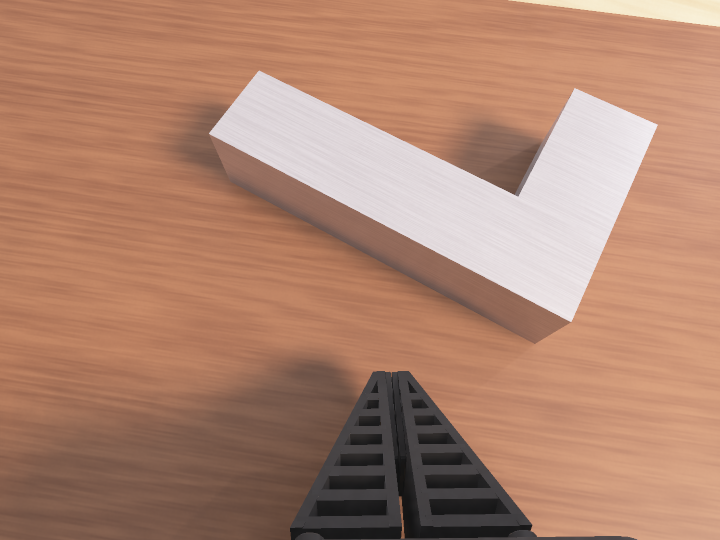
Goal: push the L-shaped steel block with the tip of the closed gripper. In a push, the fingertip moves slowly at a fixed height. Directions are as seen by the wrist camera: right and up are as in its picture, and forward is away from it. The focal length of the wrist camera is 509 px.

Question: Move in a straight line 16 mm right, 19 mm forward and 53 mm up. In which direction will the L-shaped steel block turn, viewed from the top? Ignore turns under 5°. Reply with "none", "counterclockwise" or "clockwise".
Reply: none

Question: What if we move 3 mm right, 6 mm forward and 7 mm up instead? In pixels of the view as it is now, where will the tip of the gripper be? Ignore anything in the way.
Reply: [398, 359]
